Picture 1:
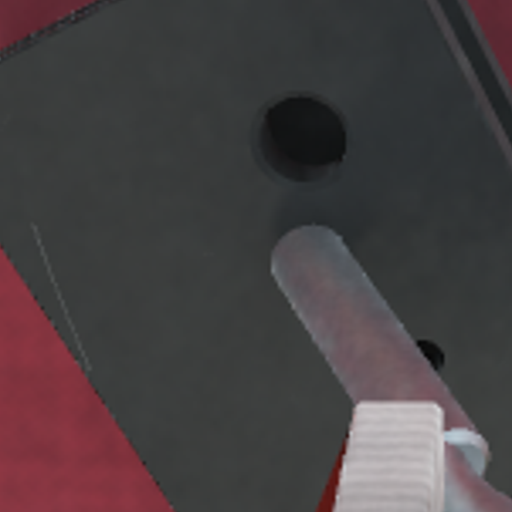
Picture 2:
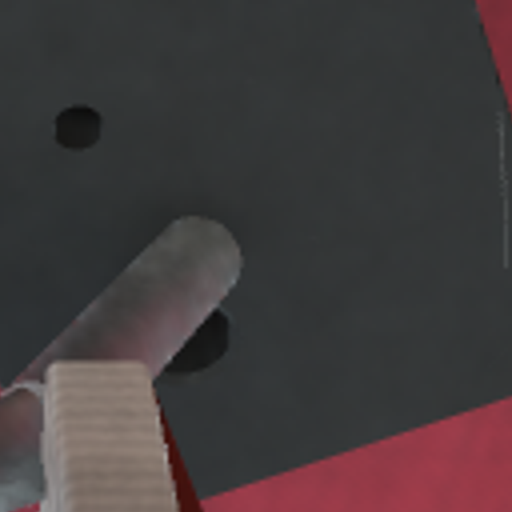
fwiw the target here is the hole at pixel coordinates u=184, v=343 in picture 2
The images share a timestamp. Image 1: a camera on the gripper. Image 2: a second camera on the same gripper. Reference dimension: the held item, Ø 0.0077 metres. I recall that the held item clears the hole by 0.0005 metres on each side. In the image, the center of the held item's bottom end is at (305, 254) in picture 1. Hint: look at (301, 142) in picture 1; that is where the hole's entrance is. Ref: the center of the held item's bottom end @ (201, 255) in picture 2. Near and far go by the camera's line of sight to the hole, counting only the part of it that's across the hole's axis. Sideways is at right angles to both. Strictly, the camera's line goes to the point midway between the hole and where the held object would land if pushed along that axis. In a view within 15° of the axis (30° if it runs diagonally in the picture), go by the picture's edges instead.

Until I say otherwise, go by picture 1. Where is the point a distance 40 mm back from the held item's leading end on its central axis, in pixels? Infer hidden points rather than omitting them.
(460, 484)
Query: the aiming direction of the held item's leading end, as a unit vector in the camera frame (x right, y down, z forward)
[-0.44, -0.57, 0.70]
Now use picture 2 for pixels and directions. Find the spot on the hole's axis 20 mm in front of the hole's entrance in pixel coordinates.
(211, 493)
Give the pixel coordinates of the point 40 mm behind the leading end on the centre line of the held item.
(25, 446)
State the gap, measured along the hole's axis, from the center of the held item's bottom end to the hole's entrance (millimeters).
1.7 mm
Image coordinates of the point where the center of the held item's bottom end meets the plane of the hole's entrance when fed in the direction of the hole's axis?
(198, 244)
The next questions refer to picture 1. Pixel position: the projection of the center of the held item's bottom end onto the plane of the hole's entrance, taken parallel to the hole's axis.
(307, 249)
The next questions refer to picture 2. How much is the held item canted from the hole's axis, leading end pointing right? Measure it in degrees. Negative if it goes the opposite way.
+21.7
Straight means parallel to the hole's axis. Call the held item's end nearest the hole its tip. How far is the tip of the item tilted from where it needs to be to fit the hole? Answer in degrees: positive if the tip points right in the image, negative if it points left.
+21.7°
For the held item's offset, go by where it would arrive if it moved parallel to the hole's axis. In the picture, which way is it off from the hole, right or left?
right
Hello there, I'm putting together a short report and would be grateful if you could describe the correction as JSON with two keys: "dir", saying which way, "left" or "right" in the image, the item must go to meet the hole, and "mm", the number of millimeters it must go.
{"dir": "left", "mm": 2.9}
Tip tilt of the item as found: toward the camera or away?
As found, the tip is tilted 20.4° away from the camera.
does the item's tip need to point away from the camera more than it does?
no
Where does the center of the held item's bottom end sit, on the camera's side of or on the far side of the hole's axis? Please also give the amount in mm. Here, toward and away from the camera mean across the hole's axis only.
Camera's side, 10.8 mm
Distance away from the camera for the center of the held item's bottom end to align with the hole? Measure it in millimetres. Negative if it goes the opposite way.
+10.8
